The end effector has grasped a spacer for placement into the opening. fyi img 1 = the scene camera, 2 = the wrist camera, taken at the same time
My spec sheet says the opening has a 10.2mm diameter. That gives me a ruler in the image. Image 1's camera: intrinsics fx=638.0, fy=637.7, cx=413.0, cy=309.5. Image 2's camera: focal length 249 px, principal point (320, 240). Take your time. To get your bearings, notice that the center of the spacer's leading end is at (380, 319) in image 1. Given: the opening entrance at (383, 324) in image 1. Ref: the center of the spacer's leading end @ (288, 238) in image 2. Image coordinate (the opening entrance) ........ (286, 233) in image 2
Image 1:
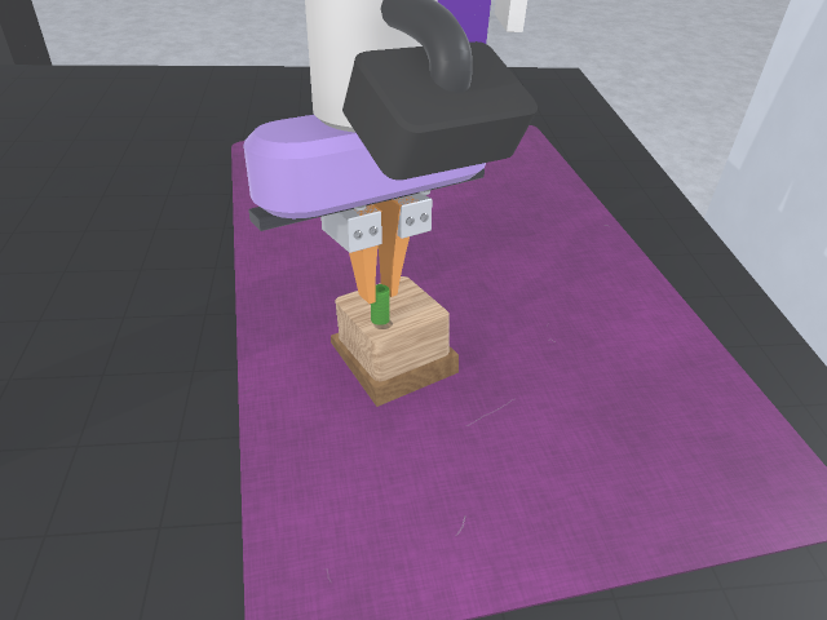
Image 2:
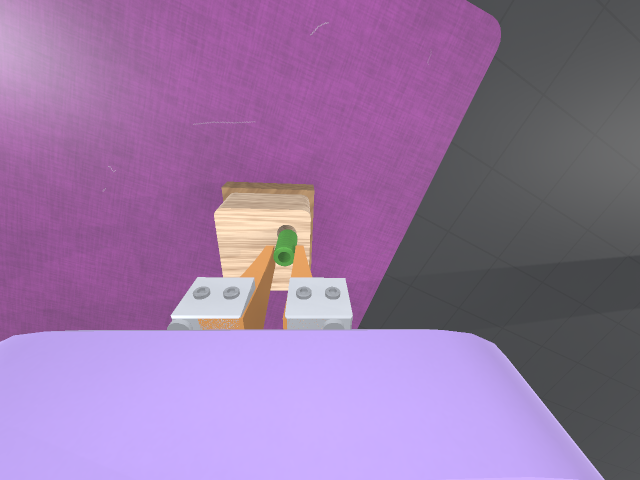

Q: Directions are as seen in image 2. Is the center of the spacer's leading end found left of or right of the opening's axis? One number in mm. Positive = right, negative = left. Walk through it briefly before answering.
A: Tip at (288, 238), opening at (286, 233)
Gap along the axis ≈ 2.1 mm
Pushed straight in, it lands at (288, 236)
Its miss has a component of 1.7 px right
Scale that way ≈ 1.94 px/mm
Offset = 1.7 / 1.94 = 0.9 mm
Answer: +0.9
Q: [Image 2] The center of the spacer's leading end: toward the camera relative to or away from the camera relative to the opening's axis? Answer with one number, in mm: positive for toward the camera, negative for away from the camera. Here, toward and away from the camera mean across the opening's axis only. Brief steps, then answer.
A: Image 2: tip at (288, 238), opening at (286, 233)
Image 1: tip at (380, 319), opening at (383, 324)
Let g be the gap along the axis, d the offset away from image 2's camera, and s the offset to the right in image 2
s ≈ 0.9 mm
In image 2 it looks 2.2 mm out along the axis: 0.43 g + 0.9 d - 0.01 s = 2.2
In image 1 it looks 2.3 mm out along the axis: 0.81 g + 0.54 d - 0.21 s = 2.3
Solving: g = 2.1 mm, d = 1.4 mm
Answer: -1.4
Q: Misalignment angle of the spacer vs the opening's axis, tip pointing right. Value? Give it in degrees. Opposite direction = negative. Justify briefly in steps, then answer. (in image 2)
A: Tip at (288, 238)
10 mm back along its center line: (286, 247)
If it were straight, that would be at (287, 247)
The difference has a component of 0.8 px left
At about 2.11 px/mm, that's 0.8 / 2.11 = 0.4 mm
Its tail end leans asin(0.4 / 10) = 2° that way, so its tip points right
Answer: +2
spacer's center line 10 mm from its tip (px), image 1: (380, 303)
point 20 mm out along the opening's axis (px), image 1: (381, 292)
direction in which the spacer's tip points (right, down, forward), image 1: [-0.01, 0.84, 0.55]
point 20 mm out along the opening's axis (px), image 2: (284, 253)
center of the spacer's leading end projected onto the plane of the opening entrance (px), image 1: (380, 323)
